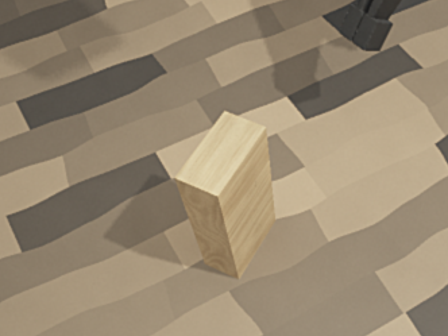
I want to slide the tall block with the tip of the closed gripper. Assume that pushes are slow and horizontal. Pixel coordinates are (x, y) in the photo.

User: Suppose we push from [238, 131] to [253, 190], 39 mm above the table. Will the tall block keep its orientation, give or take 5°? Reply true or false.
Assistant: false
